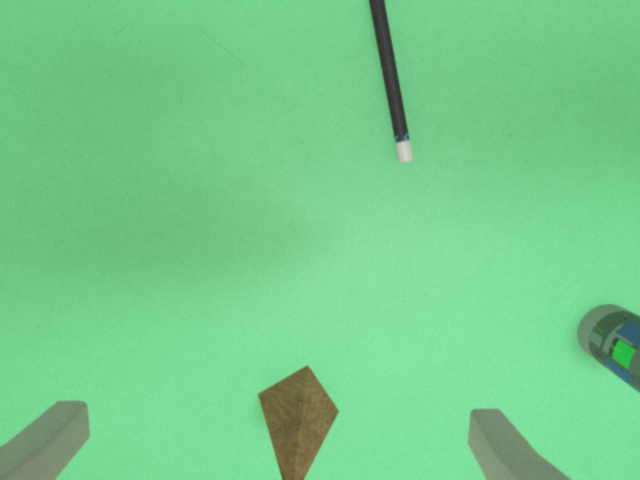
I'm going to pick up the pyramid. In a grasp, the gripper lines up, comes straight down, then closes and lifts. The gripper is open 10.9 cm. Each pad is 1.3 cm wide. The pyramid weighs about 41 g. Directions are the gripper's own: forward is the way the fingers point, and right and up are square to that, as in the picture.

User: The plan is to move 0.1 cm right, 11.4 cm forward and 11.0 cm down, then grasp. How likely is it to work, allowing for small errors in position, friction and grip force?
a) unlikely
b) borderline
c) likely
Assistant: c

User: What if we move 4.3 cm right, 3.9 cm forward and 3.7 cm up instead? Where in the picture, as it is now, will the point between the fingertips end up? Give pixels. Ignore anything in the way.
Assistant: (408, 269)

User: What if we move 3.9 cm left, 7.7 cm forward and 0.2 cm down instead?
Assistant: (207, 326)
